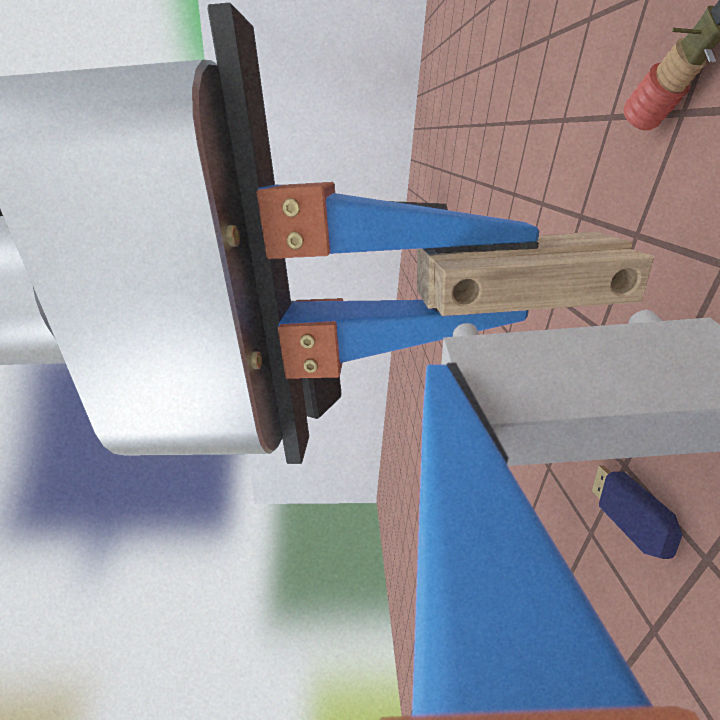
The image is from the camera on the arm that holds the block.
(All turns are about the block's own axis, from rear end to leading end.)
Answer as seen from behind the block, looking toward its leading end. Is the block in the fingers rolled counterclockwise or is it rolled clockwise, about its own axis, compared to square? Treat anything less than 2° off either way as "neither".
Counterclockwise
